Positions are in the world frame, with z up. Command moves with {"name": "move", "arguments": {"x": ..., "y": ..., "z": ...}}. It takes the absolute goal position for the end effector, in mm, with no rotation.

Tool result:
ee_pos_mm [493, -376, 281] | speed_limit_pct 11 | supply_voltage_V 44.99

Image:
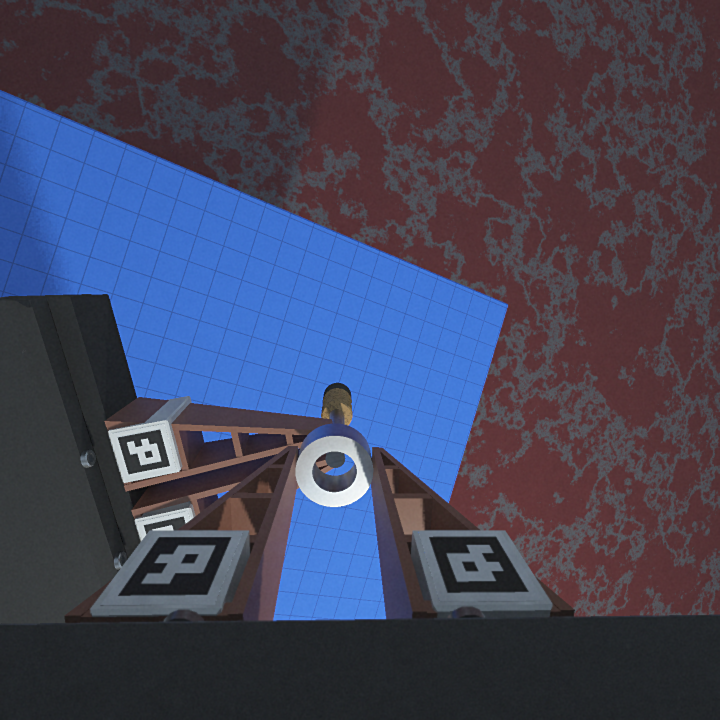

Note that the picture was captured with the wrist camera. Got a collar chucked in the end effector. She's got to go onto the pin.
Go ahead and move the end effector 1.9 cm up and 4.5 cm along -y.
{"name": "move", "arguments": {"x": 493, "y": -421, "z": 300}}
